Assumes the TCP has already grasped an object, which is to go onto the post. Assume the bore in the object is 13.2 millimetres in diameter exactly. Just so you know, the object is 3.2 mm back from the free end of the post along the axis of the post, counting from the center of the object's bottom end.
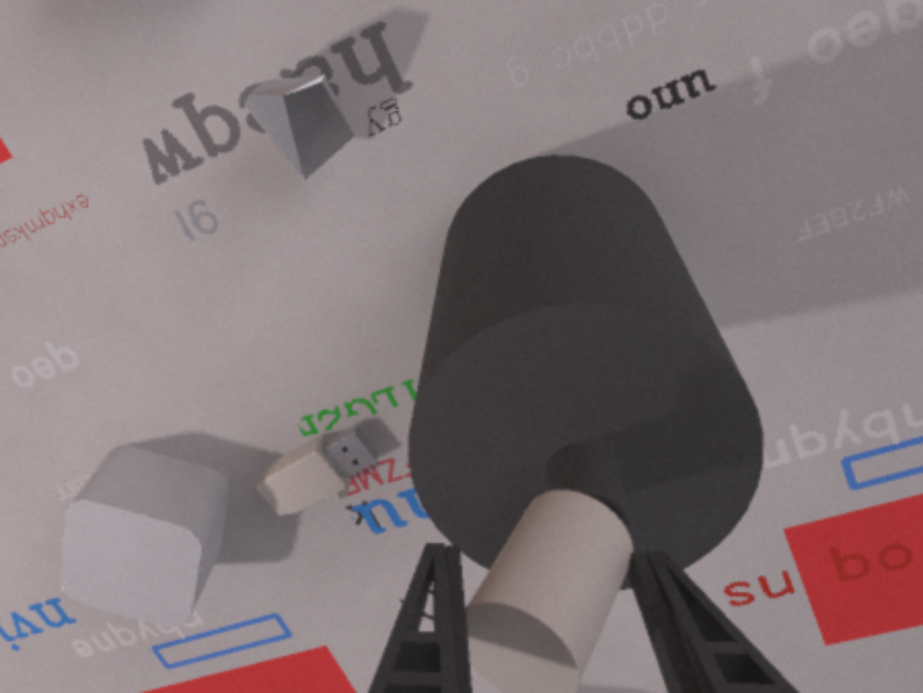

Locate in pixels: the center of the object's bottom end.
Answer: (578, 535)

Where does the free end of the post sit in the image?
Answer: (588, 524)

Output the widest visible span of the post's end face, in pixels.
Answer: 81

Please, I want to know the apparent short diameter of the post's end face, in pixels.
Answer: 63

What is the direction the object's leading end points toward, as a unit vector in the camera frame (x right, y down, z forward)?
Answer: [0.50, -0.41, 0.76]

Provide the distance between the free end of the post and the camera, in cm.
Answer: 13.3 cm

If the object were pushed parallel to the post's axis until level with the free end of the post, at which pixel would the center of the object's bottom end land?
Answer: (576, 521)

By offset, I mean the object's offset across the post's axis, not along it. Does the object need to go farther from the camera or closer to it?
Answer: Farther from the camera, by 0.8 mm.

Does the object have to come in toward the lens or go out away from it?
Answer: out
